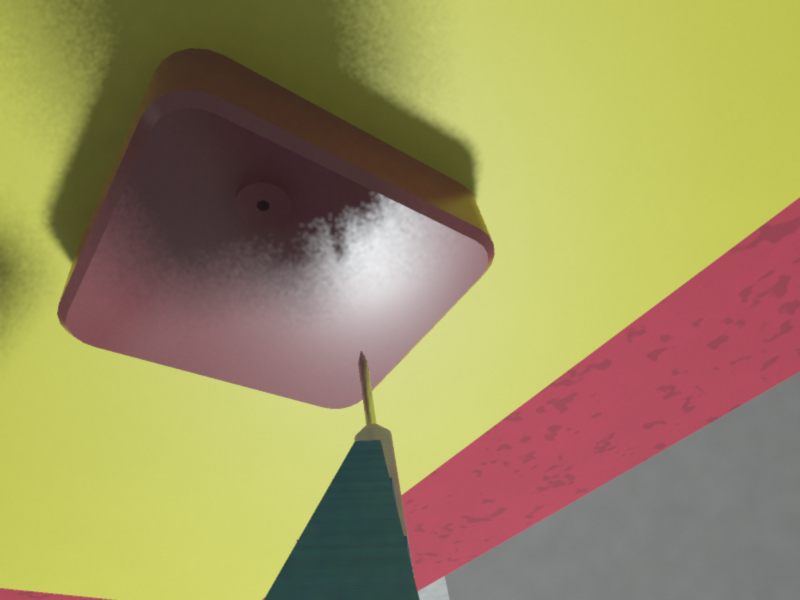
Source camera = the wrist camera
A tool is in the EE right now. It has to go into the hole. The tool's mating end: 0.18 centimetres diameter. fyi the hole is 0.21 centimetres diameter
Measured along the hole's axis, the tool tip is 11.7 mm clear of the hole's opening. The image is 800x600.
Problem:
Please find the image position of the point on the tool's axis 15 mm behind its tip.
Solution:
x=370, y=421
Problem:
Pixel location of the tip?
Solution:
x=361, y=351
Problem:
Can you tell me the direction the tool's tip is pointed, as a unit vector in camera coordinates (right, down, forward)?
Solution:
[-0.15, -0.74, 0.65]
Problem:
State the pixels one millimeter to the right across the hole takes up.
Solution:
6.1
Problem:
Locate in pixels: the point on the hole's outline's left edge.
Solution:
x=256, y=206
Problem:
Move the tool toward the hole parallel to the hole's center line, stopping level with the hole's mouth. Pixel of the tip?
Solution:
x=354, y=306
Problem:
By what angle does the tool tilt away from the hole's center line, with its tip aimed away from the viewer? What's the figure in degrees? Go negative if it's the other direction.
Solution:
-4
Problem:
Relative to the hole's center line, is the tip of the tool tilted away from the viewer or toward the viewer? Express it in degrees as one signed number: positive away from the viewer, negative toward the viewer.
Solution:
-4
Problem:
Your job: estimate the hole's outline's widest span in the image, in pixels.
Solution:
13 px
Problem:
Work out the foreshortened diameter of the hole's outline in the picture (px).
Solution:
10 px
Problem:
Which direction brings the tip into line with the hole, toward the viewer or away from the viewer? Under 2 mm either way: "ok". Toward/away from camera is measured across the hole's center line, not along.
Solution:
toward
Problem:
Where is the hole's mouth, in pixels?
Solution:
x=263, y=205
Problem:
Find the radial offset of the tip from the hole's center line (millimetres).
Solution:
30 mm
